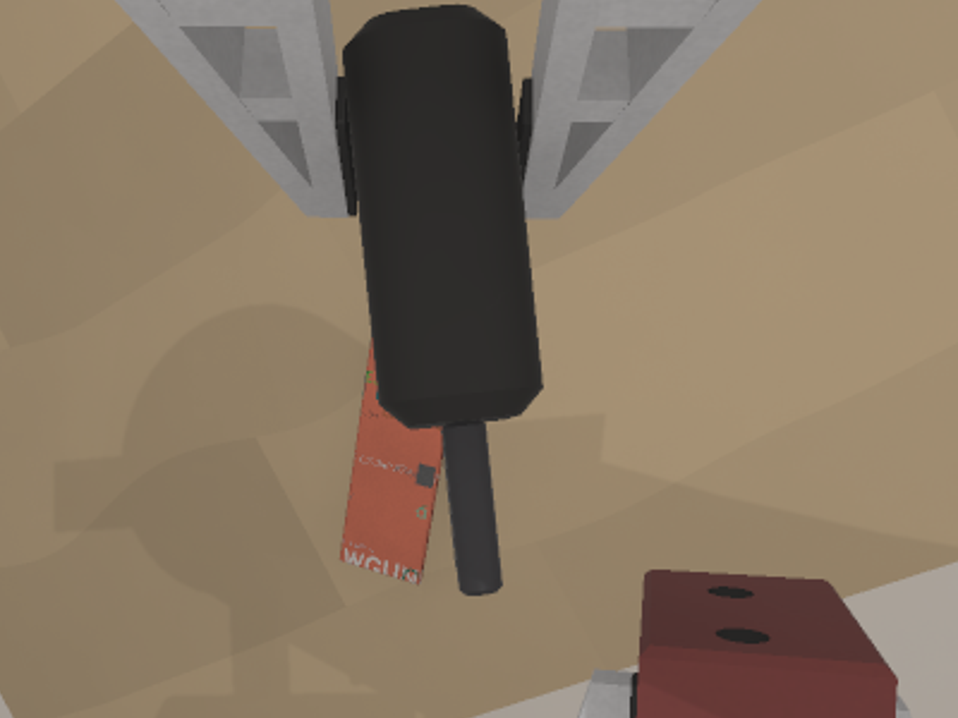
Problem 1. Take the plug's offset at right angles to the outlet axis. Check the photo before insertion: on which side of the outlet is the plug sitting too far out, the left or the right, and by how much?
The left, 28.6 mm
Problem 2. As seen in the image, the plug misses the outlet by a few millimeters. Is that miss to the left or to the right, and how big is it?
To the left, 28.6 mm
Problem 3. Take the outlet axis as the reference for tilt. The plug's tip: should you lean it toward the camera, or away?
away
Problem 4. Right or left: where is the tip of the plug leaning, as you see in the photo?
right
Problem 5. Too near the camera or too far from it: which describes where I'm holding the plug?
Too near the camera.
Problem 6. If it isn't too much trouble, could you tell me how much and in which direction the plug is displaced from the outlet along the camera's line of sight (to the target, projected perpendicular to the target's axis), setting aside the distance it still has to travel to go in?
12.6 mm toward the camera
